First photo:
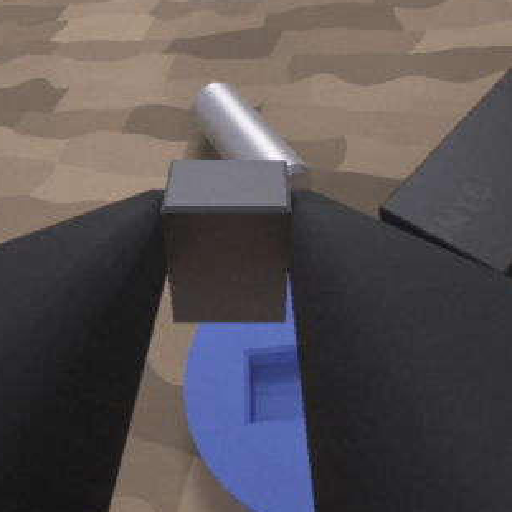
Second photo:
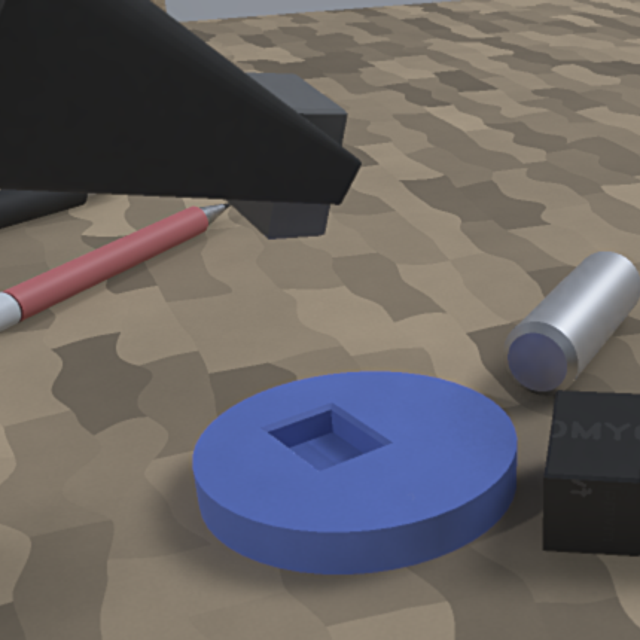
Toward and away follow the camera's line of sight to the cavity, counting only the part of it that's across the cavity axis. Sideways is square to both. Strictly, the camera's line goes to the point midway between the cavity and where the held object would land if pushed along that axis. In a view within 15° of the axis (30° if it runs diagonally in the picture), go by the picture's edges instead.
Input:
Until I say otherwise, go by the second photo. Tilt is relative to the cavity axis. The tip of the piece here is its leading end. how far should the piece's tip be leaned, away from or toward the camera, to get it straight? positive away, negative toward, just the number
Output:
-6.6°

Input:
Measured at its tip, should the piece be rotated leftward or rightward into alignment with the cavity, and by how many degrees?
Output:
Rightward, 14.4°

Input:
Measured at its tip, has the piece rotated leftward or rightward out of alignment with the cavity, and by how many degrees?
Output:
Leftward, 14.4°

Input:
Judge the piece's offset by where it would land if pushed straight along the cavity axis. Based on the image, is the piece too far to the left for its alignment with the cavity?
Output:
Yes

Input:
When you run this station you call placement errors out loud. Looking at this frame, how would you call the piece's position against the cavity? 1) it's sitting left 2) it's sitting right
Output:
1
